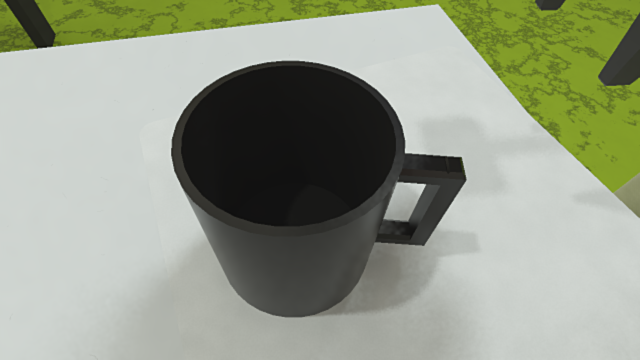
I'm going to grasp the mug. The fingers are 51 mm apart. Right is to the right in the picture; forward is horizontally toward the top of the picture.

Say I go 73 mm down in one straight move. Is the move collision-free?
Yes.
